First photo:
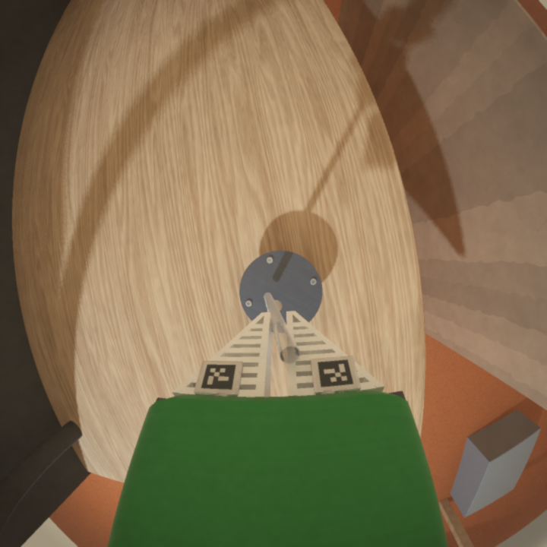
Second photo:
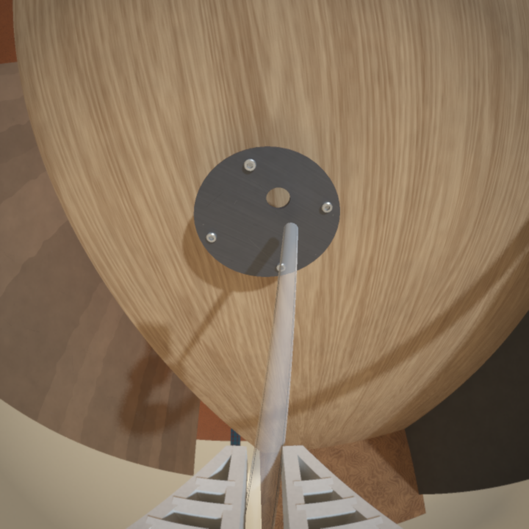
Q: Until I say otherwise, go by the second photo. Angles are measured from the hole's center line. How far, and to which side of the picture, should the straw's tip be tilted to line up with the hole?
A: 9° to the left
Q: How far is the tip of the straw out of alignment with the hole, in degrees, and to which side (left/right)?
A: 9 degrees, right
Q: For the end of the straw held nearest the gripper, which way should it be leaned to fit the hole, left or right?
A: right
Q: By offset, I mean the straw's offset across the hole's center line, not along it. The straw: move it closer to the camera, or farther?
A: Closer
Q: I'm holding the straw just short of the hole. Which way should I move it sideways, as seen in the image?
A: Left.
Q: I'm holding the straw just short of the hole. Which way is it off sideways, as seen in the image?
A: Right.
